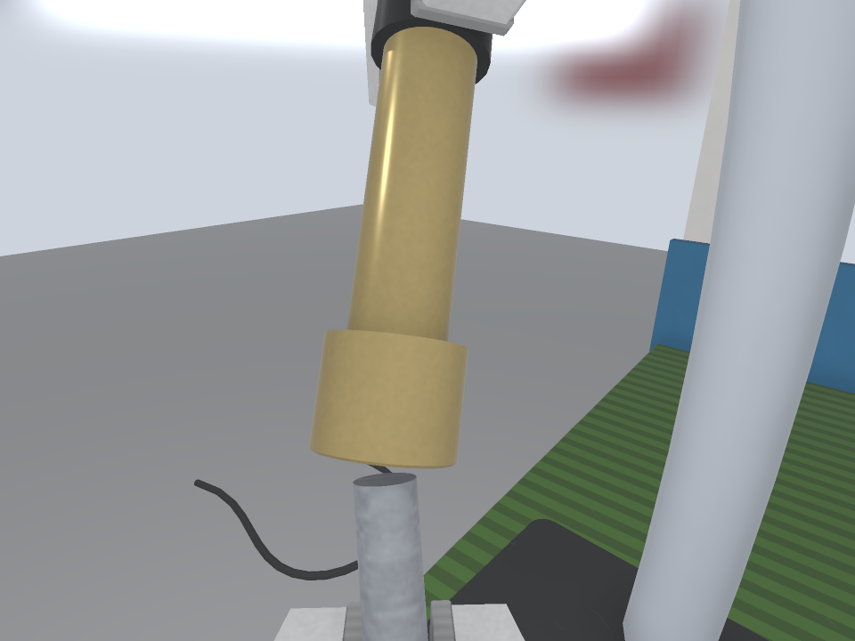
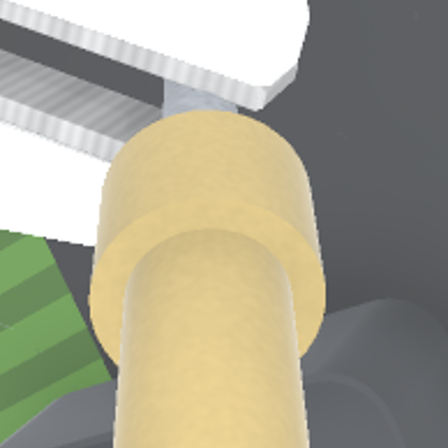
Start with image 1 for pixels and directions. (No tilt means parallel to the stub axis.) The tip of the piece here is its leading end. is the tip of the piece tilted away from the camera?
no
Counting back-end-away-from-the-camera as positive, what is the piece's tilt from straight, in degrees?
1.6 degrees
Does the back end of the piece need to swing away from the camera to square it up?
No
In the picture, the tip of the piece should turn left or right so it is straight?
right
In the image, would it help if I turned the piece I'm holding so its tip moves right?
Yes
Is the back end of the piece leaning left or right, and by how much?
Right, 10.7°
